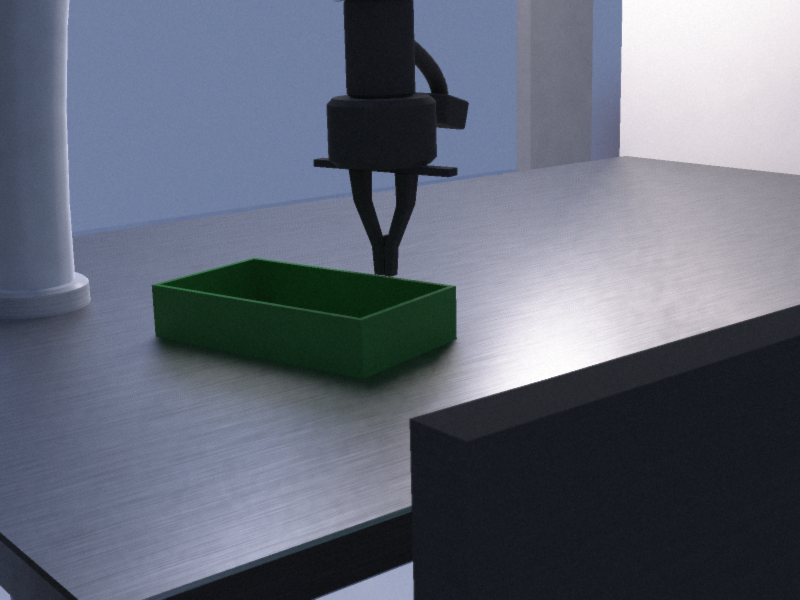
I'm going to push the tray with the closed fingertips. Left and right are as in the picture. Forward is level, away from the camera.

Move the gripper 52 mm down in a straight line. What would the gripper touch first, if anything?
The table
